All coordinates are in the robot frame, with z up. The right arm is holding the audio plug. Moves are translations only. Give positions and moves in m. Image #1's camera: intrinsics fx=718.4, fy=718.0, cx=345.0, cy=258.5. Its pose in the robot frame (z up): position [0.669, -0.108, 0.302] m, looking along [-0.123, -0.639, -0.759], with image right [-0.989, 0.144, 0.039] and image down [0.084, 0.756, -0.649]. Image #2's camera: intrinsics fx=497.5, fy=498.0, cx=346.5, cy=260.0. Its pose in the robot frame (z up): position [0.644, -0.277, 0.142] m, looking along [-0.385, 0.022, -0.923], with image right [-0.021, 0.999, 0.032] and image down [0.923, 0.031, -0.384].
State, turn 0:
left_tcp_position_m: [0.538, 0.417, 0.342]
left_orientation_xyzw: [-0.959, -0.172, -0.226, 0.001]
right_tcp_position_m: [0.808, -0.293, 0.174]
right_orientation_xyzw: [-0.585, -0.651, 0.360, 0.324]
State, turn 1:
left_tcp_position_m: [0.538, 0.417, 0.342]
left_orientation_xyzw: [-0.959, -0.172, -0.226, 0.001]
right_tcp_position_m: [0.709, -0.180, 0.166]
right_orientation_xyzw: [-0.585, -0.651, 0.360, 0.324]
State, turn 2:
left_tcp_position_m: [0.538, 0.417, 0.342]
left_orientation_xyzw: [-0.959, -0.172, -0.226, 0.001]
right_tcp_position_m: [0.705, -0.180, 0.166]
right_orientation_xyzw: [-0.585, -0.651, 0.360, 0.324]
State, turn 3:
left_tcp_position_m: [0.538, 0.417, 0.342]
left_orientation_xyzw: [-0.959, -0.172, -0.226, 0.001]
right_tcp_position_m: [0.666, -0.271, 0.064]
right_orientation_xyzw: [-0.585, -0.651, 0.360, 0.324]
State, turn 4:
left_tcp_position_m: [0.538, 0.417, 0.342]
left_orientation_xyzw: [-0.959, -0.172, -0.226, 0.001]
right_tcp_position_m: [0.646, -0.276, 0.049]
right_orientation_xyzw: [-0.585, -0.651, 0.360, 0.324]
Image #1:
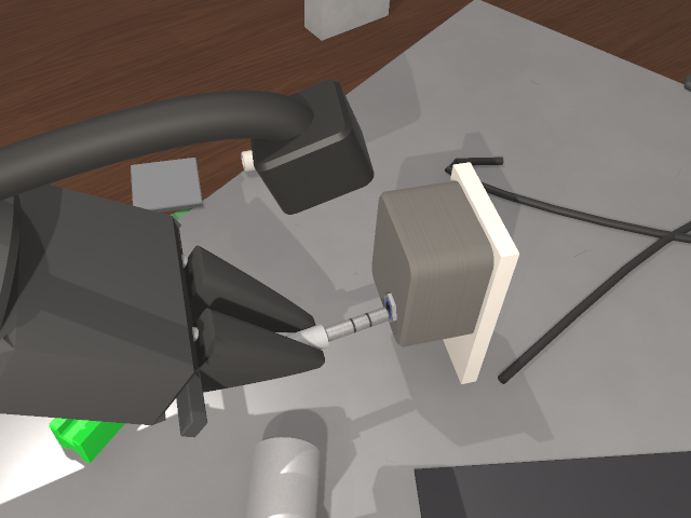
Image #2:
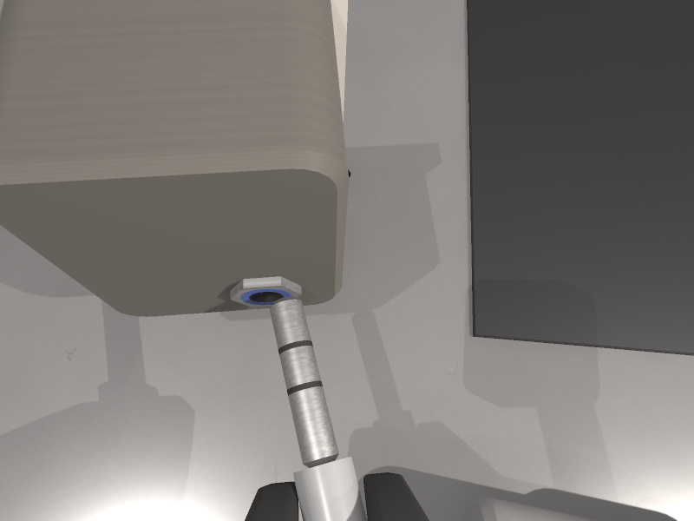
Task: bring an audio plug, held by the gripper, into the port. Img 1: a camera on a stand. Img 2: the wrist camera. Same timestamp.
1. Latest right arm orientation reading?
[-0.585, -0.651, 0.360, 0.324]
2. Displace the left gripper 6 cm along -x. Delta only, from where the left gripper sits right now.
[-0.060, 0.000, 0.000]
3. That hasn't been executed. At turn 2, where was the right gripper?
[0.705, -0.180, 0.166]
